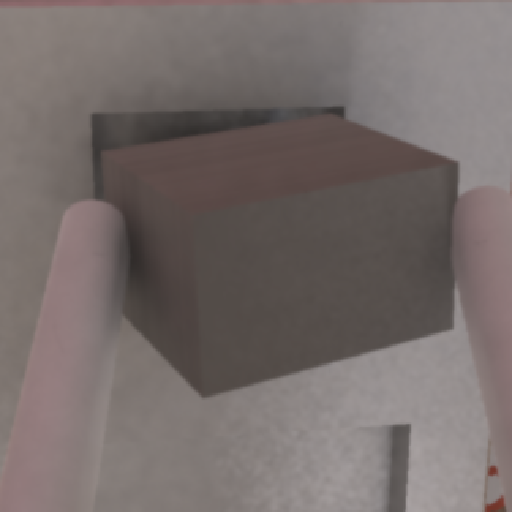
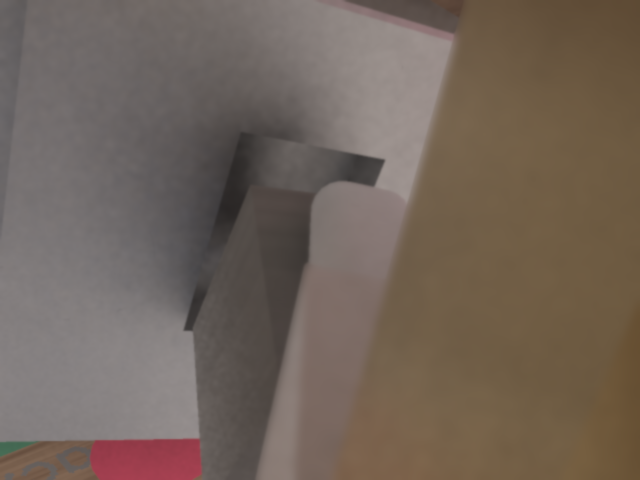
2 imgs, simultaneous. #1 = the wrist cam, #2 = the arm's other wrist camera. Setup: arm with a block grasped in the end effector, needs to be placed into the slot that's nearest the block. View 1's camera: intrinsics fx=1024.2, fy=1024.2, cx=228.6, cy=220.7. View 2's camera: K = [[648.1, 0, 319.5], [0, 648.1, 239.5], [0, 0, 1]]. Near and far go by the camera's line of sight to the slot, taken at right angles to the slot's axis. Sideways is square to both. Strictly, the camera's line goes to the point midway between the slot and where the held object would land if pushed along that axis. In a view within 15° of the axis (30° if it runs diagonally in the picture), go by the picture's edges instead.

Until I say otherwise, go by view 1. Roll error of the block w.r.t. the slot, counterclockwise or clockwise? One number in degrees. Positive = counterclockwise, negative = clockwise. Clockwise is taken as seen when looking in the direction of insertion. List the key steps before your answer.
Across its leading end, its midline runs from [221, 131] to [228, 280]
Matched to the slot, that would run from [225, 131] to [224, 280]
So it's rolled about 3° counterclockwise
So: +3

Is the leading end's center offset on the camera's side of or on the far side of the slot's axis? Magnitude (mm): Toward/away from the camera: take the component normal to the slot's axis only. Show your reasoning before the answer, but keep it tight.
View 1: leading end at [225, 207], slot at [220, 190]
View 2: leading end at [288, 271], slot at [281, 247]
Let g be the gap along the axis, d the offset away from view 1's camera, and s the offset to the right in view 1
s ≈ -0.4 mm
In view 1 it looks 2.8 mm out along the axis: 0.3 g + 0.95 d = 2.8
In view 2 it looks 4.1 mm out along the axis: 0.61 g - 0.19 d + 0.77 s = 4.1
Solving: g = 7.4 mm, d = 0.6 mm
So: Far side, 0.6 mm

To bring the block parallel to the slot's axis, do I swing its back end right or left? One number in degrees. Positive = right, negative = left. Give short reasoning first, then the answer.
Leading end at [225, 207]
30 mm back along its center line: [324, 270]
If it were straight, that would be at [255, 275]
The difference has a component of 65.5 px right
At about 7.65 px/mm, that's 65.5 / 7.65 = 8.6 mm
Its back end leans asin(8.6 / 30) = 17° that way, so its leading end points left
So: -17

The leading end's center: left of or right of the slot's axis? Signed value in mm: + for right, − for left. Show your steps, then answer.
Leading end at [225, 207], slot at [220, 190]
Gap along the axis ≈ 7.5 mm
Pushed straight in, it lands at [219, 194]
Its miss has a component of 2.6 px left
Scale that way ≈ 6.11 px/mm
Offset = 2.6 / 6.11 = 0.4 mm
So: -0.4

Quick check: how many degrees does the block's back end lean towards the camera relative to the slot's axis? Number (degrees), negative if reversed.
-8

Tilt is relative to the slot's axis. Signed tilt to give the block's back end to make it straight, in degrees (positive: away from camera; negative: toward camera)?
-8°
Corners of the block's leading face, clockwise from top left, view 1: [100, 151], [331, 113], [332, 256], [114, 306]
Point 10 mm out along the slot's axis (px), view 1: [228, 208]
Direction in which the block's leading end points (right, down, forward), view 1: [-0.44, -0.29, 0.85]
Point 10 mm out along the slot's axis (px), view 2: [296, 280]
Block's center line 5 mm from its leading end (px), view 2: [292, 295]
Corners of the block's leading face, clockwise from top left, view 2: [250, 184], [401, 204], [315, 332], [192, 328]
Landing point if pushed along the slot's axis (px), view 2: [277, 246]

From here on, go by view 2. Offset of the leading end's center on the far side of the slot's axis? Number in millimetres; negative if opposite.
-0.5

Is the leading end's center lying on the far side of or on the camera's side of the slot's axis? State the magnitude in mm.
Camera's side, 0.5 mm
